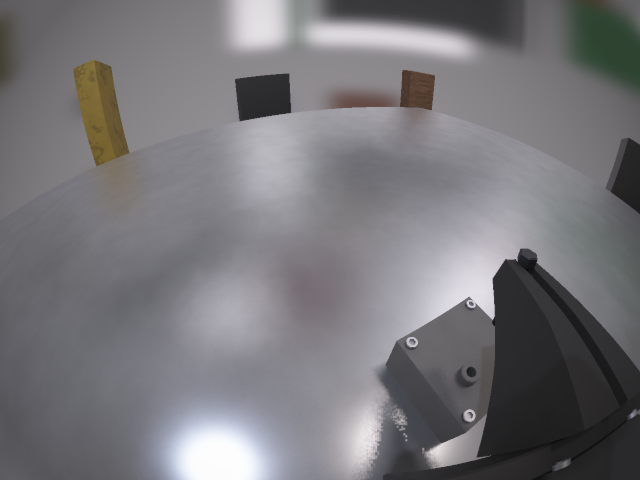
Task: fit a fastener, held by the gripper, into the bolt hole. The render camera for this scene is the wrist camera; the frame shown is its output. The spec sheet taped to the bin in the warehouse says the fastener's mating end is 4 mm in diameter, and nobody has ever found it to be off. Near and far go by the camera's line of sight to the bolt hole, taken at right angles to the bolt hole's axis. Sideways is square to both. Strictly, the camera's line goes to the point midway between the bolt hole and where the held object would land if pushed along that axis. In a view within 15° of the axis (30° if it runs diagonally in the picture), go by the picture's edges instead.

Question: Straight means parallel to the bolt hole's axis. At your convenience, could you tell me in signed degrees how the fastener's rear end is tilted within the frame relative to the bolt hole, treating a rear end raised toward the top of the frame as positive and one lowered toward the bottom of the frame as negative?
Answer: +7°

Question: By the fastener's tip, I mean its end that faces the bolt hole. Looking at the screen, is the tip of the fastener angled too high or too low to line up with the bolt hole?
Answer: Too low

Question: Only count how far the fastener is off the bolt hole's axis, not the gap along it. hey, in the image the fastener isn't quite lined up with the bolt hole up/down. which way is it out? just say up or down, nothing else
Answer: up
